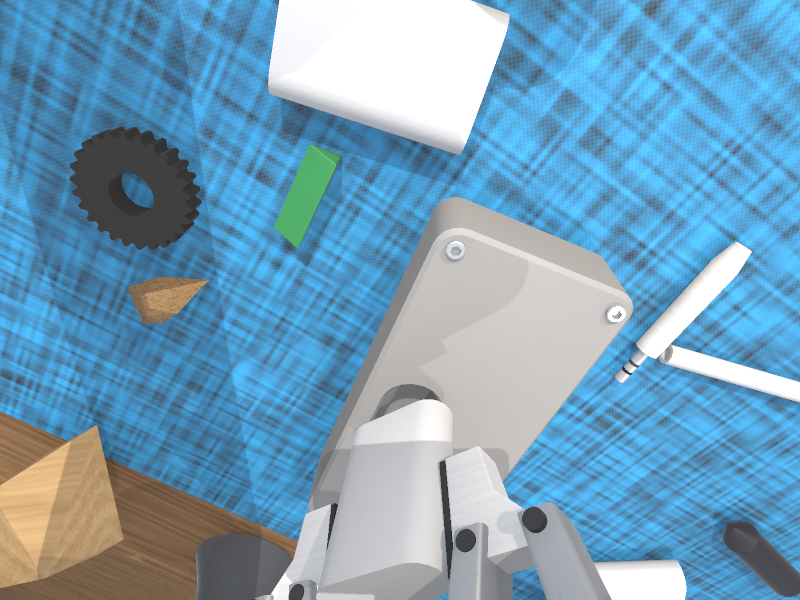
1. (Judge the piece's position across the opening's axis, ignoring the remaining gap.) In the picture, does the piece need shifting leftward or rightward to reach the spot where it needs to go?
It needs shifting leftward.
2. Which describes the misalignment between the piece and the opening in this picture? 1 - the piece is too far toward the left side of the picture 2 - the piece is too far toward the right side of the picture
2
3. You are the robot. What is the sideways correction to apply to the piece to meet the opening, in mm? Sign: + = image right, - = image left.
-1 mm
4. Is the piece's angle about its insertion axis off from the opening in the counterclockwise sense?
No.
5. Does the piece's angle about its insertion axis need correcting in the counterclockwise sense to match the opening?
Yes.
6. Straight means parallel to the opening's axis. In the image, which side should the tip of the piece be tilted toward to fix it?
Left
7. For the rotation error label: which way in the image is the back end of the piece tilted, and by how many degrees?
Left, 3°
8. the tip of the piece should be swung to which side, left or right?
left
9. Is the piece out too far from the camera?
No
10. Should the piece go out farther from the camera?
Yes
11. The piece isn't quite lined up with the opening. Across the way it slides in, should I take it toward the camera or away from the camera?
away
